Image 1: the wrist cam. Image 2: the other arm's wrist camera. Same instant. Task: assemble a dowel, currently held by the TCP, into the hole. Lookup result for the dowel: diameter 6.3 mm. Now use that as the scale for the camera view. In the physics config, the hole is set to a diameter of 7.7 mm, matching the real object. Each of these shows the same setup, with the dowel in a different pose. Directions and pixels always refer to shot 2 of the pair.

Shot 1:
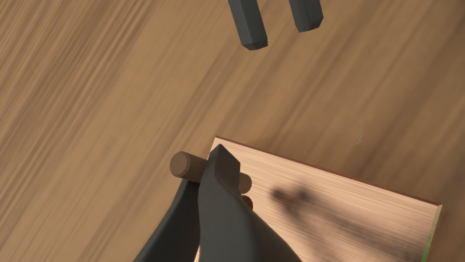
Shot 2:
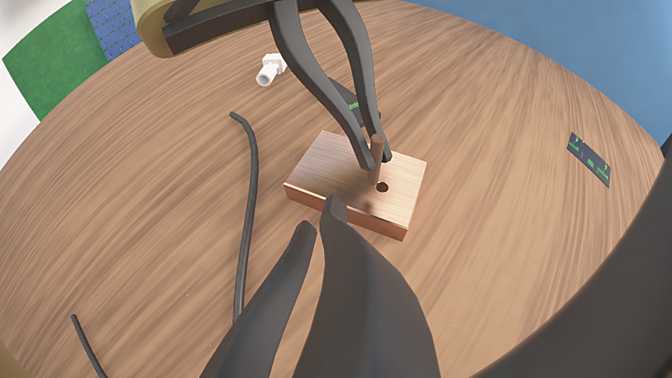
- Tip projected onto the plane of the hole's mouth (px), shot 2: [370, 194]
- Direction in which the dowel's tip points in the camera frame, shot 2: [0.03, 0.58, 0.82]

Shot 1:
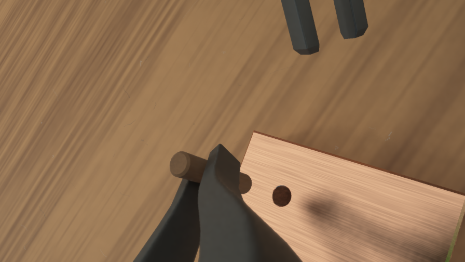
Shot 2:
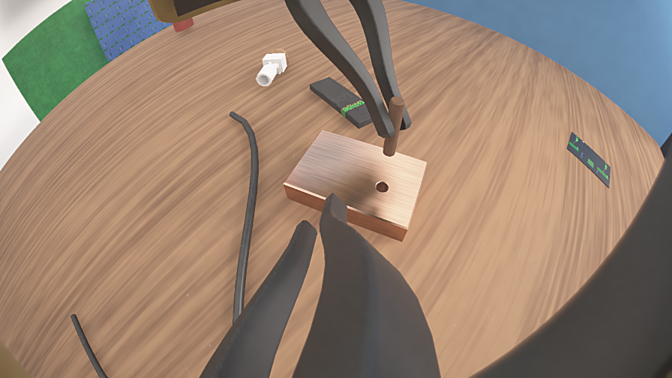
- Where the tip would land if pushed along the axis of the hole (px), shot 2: [382, 186]
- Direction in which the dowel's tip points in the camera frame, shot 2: [0.03, 0.58, 0.82]

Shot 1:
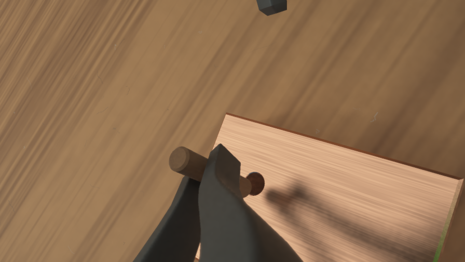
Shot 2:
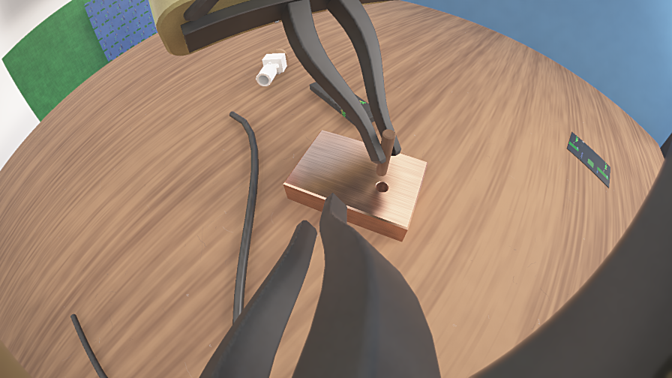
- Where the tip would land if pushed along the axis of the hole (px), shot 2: [379, 182]
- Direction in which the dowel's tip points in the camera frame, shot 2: [0.02, 0.51, 0.86]

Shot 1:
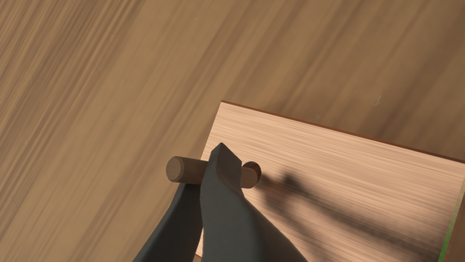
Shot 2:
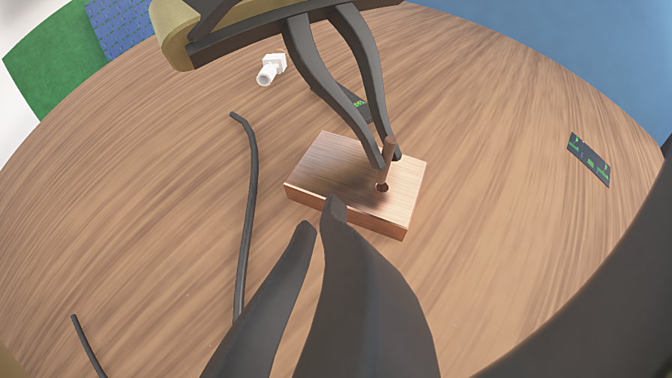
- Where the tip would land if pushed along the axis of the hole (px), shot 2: [379, 184]
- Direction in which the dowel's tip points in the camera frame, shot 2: [-0.06, 0.62, 0.78]

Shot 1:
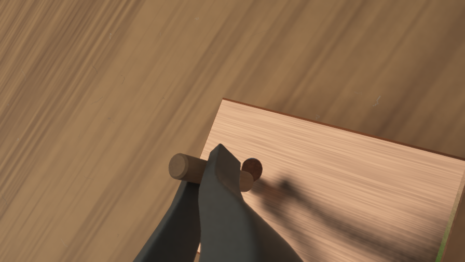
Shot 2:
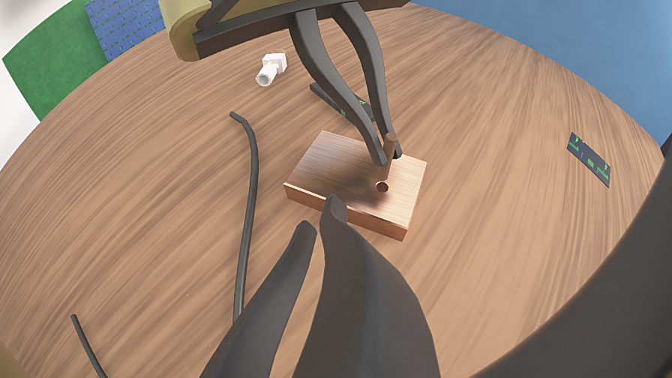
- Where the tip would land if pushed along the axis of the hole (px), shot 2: [381, 180]
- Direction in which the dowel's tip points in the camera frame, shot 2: [-0.01, 0.60, 0.80]

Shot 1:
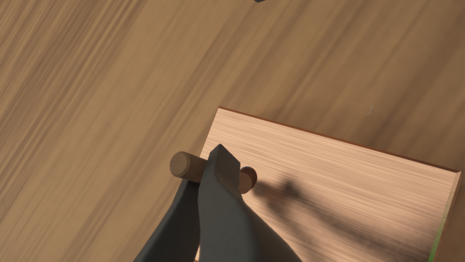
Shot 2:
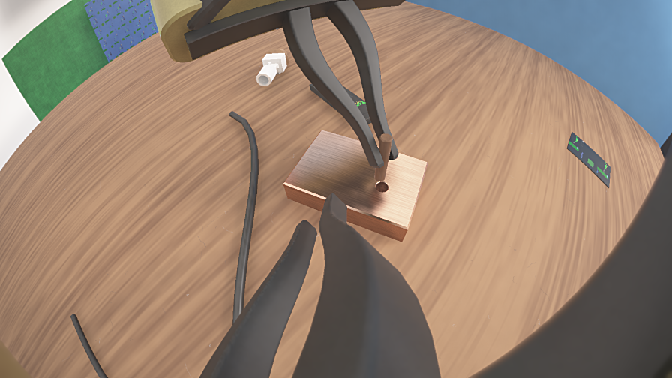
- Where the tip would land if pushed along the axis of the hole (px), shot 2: [378, 183]
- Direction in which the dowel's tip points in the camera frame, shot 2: [0.03, 0.58, 0.82]
